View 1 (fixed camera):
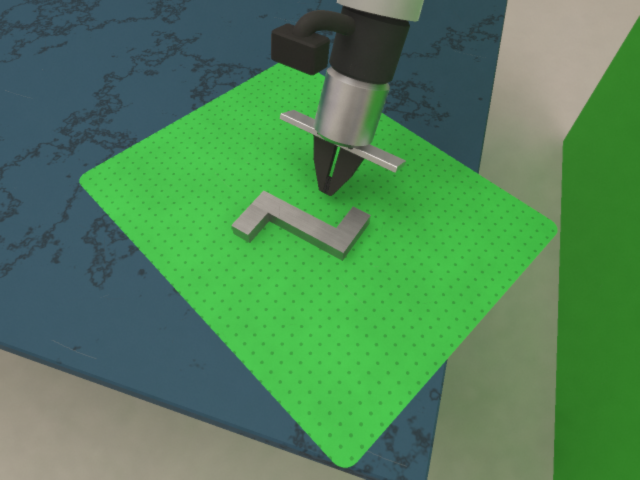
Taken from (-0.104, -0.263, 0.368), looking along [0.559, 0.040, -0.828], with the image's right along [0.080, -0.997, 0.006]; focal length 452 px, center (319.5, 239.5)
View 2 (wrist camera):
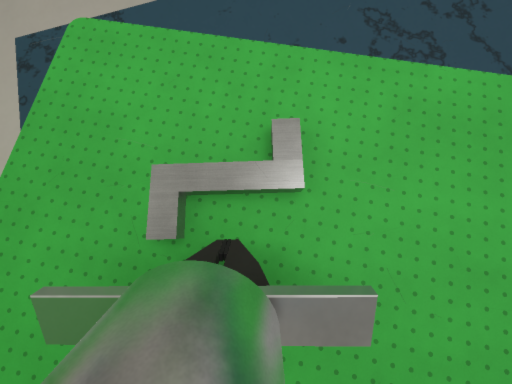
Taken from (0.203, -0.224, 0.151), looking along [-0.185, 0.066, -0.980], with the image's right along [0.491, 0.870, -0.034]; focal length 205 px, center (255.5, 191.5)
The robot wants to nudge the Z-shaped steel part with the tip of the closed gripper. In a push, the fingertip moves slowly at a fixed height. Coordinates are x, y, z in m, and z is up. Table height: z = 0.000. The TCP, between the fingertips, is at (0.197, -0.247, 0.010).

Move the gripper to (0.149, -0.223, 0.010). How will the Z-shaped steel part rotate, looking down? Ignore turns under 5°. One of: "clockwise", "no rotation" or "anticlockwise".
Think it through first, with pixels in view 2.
The push goes from (228, 242) to (226, 166).
In view 2, it goes mostly up.
The center of mass is at (228, 178).
The push's line passes through the center of mass.
Pushing up, through the center of mass, slides it with almost no turn.
Answer: no rotation
